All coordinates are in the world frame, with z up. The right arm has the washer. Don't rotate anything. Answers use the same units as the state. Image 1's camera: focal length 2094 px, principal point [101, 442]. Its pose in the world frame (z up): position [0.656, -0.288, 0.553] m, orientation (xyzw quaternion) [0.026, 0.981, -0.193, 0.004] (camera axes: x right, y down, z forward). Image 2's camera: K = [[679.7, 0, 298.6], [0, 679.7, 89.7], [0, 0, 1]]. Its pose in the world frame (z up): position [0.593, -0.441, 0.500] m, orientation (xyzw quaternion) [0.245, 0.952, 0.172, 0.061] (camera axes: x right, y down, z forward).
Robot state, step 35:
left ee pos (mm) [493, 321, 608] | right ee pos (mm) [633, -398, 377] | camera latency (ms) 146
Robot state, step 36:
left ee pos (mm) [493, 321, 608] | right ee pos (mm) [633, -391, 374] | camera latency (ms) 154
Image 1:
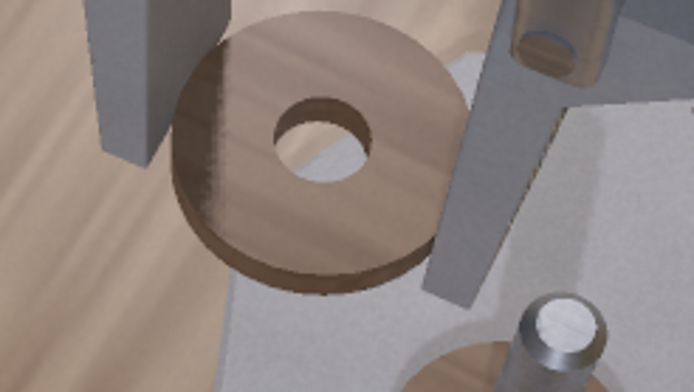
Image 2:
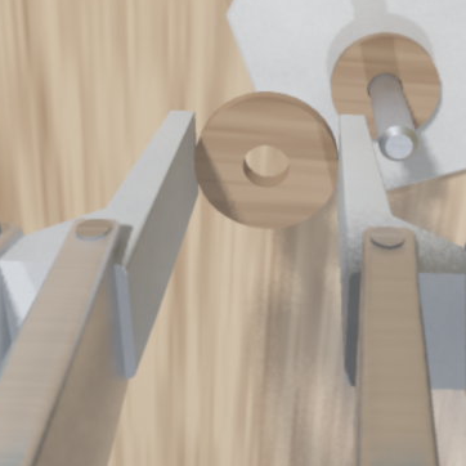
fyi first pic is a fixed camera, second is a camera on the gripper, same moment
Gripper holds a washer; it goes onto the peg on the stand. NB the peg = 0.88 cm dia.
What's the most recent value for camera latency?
154 ms
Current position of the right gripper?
[633, -391, 374]
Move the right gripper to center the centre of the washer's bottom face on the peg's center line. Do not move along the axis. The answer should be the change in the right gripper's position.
[-24, 15, 0]
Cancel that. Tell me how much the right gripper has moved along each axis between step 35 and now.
[0, 7, -3]
